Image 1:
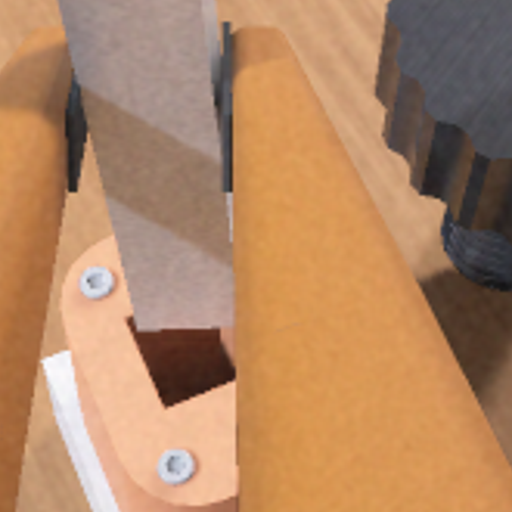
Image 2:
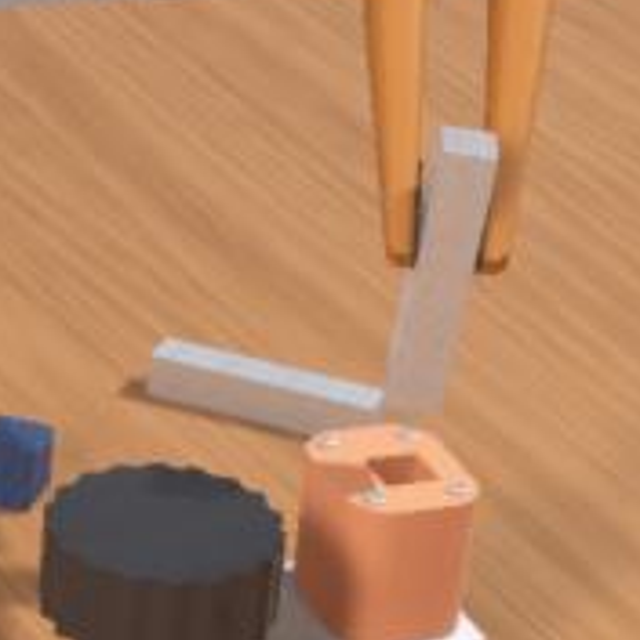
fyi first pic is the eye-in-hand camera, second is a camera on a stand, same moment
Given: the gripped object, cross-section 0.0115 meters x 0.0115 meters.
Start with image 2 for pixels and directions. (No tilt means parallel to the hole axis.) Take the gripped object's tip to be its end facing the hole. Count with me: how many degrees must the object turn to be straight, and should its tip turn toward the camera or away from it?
3 degrees, toward the camera.
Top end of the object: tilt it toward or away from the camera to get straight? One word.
away
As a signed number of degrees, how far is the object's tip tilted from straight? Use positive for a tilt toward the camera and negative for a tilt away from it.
-3°
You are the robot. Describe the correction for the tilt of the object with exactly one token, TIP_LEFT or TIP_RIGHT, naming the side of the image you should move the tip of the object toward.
TIP_RIGHT
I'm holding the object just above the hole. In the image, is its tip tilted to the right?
No
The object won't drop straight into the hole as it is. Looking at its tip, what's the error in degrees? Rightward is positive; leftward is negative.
-4°
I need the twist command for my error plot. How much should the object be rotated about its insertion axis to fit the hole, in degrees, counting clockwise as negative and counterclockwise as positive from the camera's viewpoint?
23°
